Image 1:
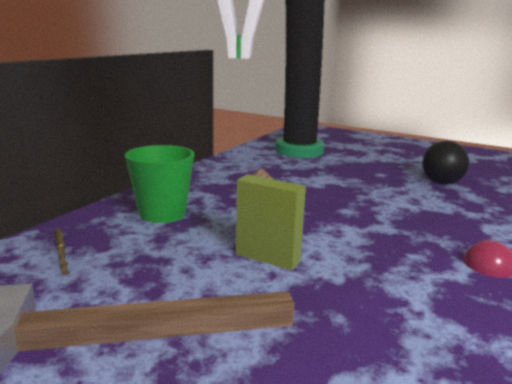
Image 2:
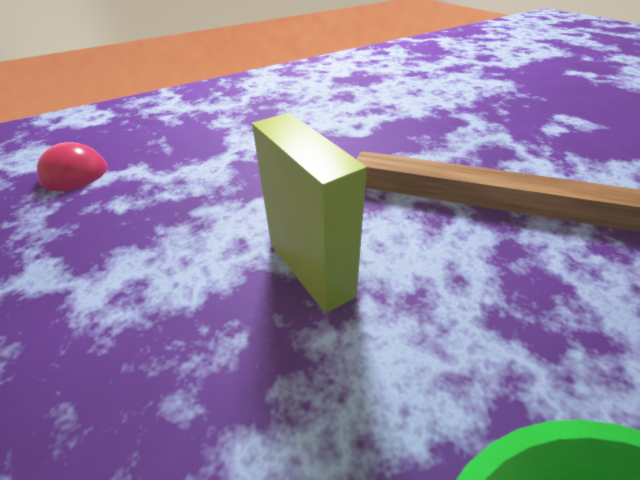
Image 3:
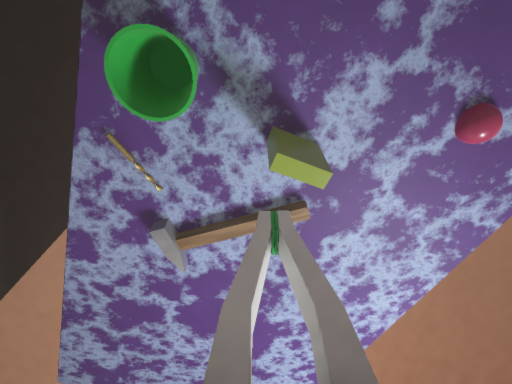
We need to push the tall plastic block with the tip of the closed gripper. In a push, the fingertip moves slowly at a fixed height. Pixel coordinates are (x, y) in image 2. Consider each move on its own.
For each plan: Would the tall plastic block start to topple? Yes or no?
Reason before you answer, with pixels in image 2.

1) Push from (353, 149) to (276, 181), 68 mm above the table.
Center of mass: (307, 214)
The push is 68 mm up, and the edge of the base is 10 mm past the center of mass.
Tipping takes table friction over about 0.1, and most tables have more.
Answer: Yes

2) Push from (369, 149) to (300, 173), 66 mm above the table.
Center of mass: (307, 214)
The push is 66 mm up, and the edge of the base is 10 mm past the center of mass.
Tipping takes table friction over about 0.2, and most tables have more.
Answer: Yes

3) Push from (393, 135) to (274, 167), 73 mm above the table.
Center of mass: (307, 214)
The push is 73 mm up, and the edge of the base is 10 mm past the center of mass.
Tipping takes table friction over about 0.1, and most tables have more.
Answer: Yes

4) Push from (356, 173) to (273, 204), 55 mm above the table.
Center of mass: (307, 214)
The push is 55 mm up, and the edge of the base is 10 mm past the center of mass.
Tipping takes table friction over about 0.2, and most tables have more.
Answer: Yes
